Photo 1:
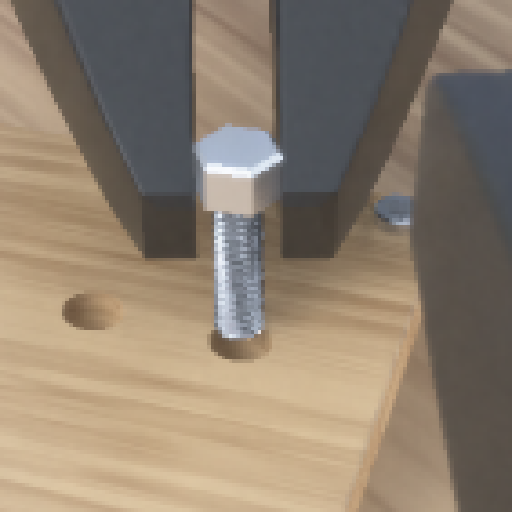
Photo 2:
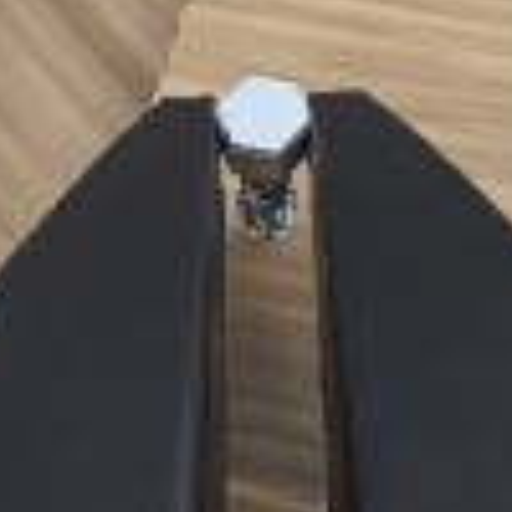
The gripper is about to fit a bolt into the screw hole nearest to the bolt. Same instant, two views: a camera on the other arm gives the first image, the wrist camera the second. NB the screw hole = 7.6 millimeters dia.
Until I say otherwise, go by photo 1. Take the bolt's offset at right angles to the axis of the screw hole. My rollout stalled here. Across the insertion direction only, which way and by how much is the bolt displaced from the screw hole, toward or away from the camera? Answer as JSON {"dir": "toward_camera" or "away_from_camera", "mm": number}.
{"dir": "away_from_camera", "mm": 3}

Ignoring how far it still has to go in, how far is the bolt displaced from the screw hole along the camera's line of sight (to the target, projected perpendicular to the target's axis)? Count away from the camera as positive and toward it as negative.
+3 mm

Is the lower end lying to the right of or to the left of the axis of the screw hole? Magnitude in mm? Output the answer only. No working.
0 mm

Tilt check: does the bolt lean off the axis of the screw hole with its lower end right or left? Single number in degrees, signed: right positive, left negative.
2.2

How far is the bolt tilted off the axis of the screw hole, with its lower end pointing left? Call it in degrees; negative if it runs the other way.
-2.2
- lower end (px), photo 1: (239, 325)
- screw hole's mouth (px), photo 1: (240, 341)
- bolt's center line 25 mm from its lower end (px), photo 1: (237, 151)
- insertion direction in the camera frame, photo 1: [0.03, 0.86, 0.51]
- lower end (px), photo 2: (268, 218)
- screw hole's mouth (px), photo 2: (267, 199)
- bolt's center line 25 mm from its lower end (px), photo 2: (263, 116)
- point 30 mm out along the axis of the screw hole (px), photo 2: (249, 69)
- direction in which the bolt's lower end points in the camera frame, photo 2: [0.03, 0.55, 0.84]
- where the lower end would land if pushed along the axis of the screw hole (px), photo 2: (268, 219)
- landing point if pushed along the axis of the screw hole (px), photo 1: (239, 327)
